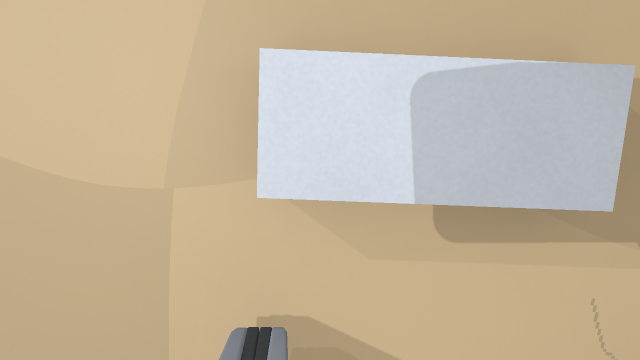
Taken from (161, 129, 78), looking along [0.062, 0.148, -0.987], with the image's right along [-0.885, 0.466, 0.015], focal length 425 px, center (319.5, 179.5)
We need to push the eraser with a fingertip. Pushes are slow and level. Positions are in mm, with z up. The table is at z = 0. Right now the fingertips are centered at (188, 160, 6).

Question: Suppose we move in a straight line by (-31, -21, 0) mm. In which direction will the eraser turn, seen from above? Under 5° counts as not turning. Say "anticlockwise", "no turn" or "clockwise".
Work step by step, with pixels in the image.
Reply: The push goes from (260, 335) to (361, 153).
In the image, it goes mostly up.
The center of mass is at (431, 130).
The push's line passes left of the center of mass.
Pushing up, left of the center of mass, turns it clockwise.
Answer: clockwise

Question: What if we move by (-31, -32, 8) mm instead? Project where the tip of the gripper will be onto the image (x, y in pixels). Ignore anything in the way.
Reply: (328, 91)

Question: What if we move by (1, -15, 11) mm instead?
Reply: (194, 298)
